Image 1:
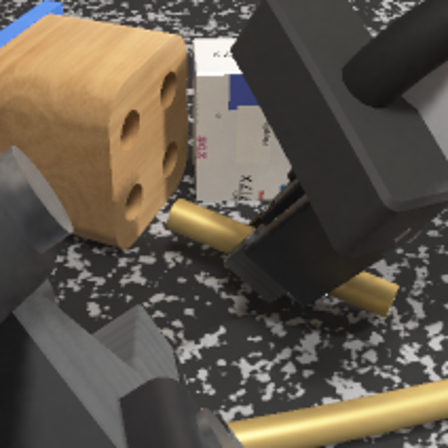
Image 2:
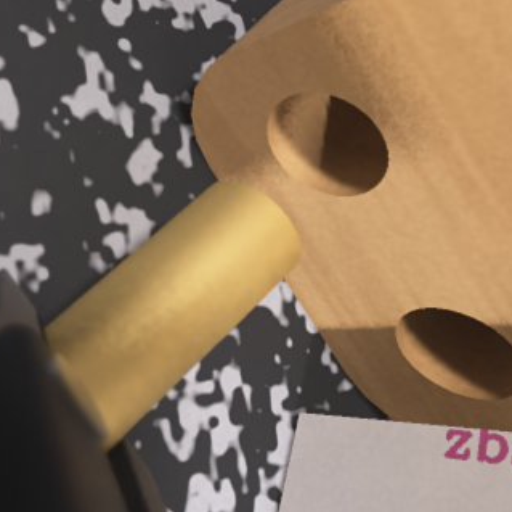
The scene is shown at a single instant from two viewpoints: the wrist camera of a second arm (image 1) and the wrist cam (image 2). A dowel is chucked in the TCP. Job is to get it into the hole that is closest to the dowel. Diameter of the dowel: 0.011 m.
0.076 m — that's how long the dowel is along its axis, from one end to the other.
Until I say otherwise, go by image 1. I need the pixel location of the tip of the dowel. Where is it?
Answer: (174, 213)

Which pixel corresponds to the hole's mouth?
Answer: (134, 202)

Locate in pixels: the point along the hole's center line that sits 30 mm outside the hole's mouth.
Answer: (216, 224)

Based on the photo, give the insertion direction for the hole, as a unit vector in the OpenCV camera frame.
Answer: [-0.87, -0.23, 0.43]

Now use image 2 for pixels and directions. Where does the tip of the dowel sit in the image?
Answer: (250, 227)

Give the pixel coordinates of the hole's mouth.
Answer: (324, 145)

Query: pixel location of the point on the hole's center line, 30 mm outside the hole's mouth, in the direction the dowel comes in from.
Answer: (165, 329)

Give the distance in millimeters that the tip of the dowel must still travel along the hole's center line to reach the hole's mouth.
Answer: 15 mm

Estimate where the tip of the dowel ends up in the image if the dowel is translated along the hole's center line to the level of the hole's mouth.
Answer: (323, 143)

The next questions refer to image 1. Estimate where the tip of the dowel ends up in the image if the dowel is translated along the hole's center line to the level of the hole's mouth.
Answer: (133, 202)

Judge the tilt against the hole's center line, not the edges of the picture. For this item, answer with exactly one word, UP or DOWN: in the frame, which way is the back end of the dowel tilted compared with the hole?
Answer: DOWN

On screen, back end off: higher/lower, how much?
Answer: Lower, 7°

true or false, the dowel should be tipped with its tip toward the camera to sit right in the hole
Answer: false

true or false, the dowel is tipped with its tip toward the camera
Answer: true

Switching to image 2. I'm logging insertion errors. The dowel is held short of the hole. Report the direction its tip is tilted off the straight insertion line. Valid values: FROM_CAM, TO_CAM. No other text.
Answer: TO_CAM

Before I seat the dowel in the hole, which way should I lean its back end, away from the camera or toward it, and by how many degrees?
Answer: Toward the camera, by 5 degrees.
